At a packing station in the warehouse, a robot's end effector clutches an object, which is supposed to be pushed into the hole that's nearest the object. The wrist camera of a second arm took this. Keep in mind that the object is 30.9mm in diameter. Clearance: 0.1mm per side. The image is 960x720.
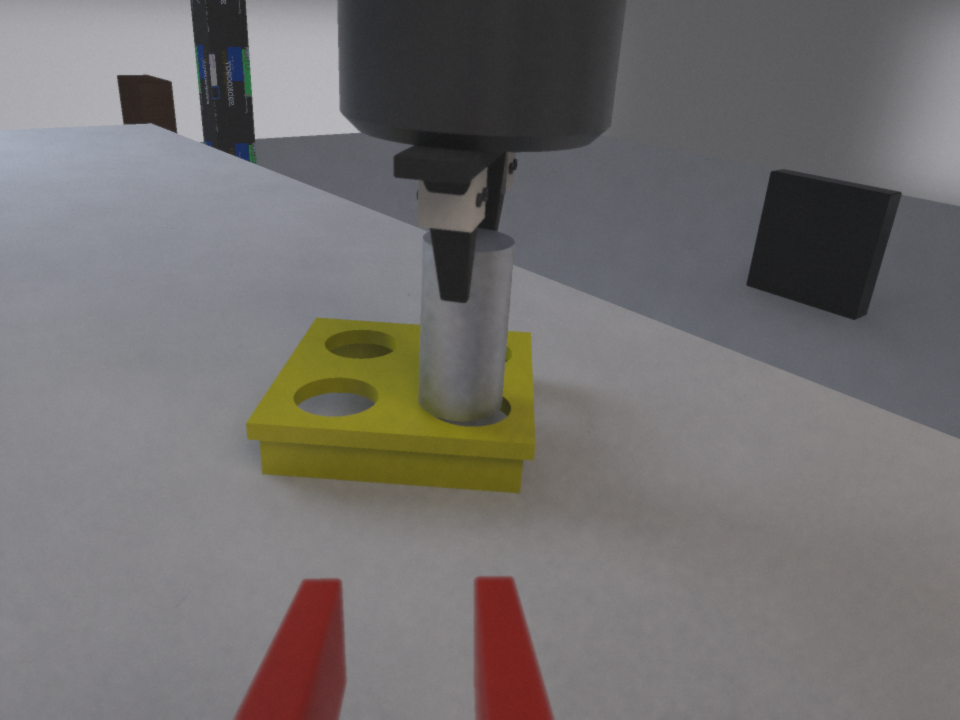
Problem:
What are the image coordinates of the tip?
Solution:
(460, 400)

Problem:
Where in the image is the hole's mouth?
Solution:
(469, 405)

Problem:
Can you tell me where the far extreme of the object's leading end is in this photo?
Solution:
(461, 382)

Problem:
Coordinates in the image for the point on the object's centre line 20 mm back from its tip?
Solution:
(462, 351)

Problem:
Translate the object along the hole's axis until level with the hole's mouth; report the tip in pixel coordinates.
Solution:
(460, 404)

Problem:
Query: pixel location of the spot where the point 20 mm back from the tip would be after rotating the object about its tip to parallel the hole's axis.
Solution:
(462, 351)

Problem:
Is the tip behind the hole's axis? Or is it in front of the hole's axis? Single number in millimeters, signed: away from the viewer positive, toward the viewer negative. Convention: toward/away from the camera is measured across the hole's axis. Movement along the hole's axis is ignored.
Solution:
0.9
